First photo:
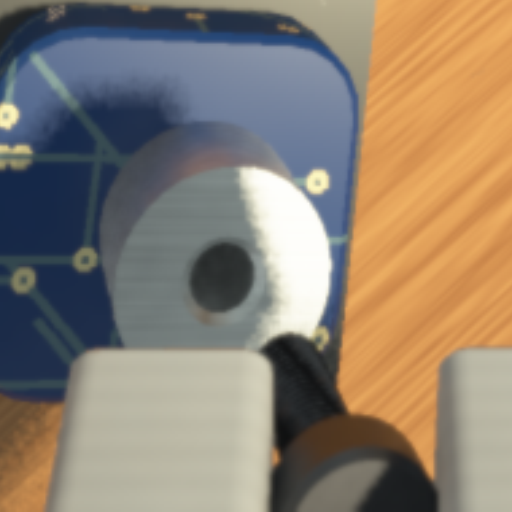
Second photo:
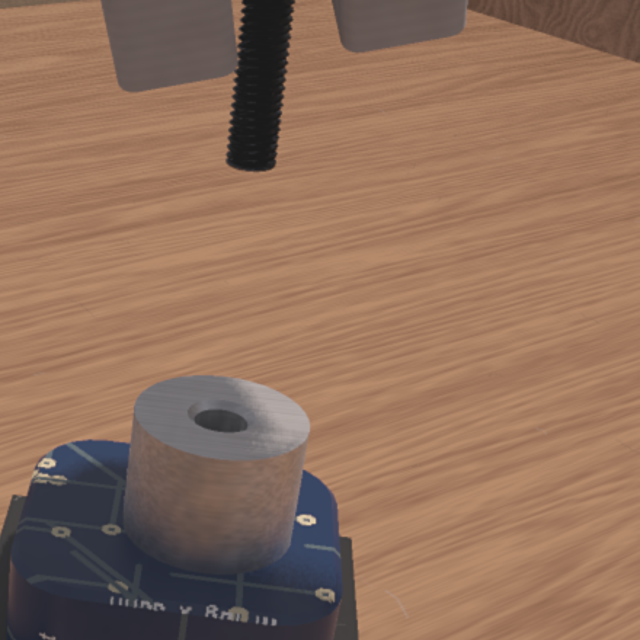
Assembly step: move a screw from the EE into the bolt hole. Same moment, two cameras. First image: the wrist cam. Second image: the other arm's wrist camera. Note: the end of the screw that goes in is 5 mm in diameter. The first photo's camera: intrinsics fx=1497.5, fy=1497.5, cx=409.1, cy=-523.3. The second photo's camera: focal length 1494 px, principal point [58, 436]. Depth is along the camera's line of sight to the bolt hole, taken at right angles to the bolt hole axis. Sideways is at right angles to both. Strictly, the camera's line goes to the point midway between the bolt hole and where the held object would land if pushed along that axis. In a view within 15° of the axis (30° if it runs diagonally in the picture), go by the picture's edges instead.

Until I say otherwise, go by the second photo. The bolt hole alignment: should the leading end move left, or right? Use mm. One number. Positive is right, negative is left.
0.6

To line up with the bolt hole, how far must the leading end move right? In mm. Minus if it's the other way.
0.6

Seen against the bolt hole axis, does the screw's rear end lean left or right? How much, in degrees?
1 degree left

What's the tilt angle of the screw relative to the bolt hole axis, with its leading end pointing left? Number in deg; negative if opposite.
-1

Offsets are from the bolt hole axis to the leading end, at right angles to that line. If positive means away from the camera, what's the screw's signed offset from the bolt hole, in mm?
+3.7 mm

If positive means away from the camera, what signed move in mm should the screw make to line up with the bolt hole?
-3.7 mm
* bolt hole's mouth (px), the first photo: [223, 281]
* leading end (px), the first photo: [286, 369]
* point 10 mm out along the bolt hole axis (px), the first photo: [245, 332]
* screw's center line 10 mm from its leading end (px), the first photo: [316, 440]
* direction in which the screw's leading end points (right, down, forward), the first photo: [-0.26, 0.14, 0.95]
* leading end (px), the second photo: [250, 164]
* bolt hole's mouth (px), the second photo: [221, 415]
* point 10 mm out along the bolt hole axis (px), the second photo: [234, 327]
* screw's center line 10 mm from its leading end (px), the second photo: [261, 60]
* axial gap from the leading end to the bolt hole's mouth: 25.5 mm
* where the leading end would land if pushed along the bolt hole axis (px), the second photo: [218, 398]
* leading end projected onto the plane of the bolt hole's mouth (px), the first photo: [223, 233]

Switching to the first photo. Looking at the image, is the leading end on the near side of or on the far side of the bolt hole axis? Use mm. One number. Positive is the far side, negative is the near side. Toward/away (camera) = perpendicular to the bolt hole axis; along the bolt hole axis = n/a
-3.5
